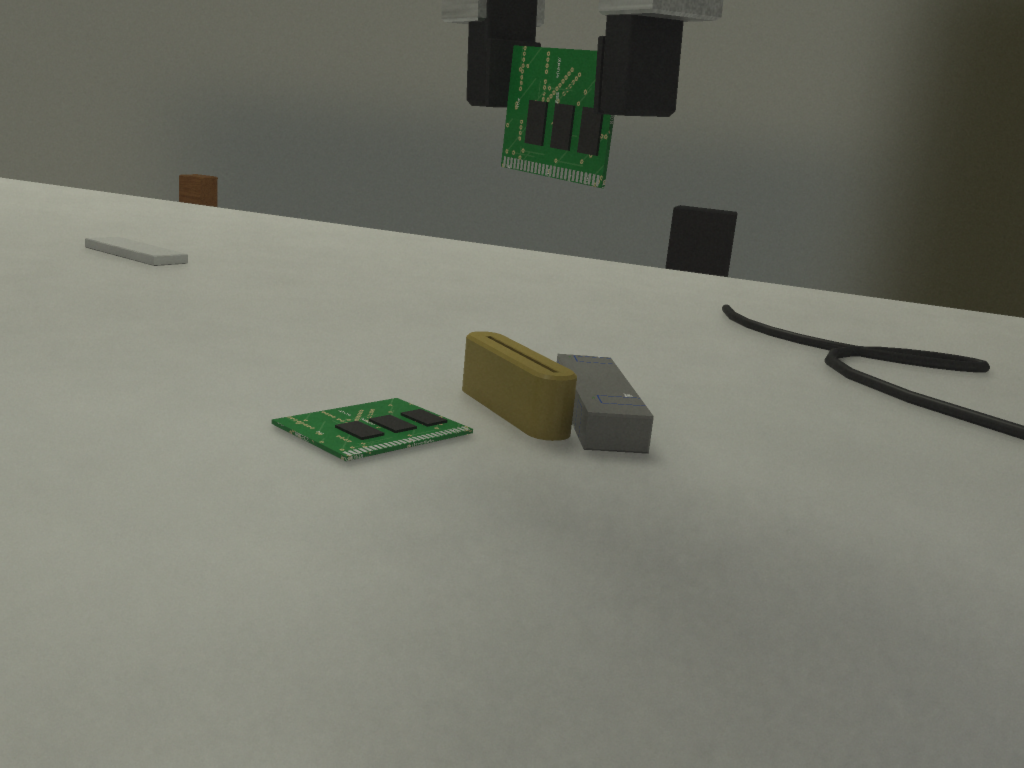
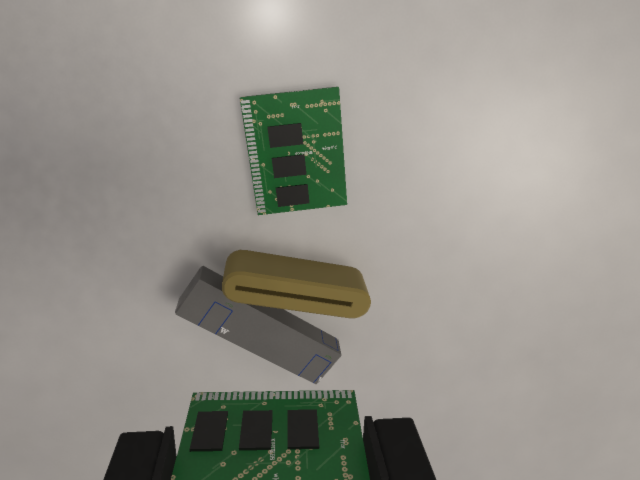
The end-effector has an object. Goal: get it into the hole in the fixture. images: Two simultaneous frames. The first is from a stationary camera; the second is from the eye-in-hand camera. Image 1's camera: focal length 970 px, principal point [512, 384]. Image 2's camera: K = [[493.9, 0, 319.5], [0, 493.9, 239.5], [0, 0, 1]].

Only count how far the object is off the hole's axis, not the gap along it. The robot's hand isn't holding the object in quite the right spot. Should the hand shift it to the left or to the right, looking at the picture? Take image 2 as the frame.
It should shift it to the right.
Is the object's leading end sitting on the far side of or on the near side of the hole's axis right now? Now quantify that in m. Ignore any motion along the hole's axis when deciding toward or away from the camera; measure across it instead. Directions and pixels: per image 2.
Near side, 0.0032 m
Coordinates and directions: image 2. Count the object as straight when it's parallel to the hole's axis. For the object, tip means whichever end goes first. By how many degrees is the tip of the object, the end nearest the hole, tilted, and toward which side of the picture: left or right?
2.0° to the right
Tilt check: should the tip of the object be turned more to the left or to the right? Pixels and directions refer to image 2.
left
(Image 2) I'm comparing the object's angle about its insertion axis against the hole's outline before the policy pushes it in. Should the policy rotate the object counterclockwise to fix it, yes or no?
No.
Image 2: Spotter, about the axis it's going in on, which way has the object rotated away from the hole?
Counterclockwise
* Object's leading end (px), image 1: [549, 176]
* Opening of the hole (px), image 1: [520, 352]
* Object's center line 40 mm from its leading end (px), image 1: [564, 56]
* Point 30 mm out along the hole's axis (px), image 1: [528, 273]
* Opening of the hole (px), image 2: [294, 296]
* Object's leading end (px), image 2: [274, 392]
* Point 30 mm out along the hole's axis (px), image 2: [298, 335]
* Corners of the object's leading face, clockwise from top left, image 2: [195, 391], [352, 389], [352, 393], [195, 395]
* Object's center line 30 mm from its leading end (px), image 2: [271, 466]
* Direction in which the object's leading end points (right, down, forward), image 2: [-0.06, -0.42, 0.91]
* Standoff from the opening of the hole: 0.0658 m
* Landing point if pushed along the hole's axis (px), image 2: [273, 291]
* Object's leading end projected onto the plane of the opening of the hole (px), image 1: [531, 359]
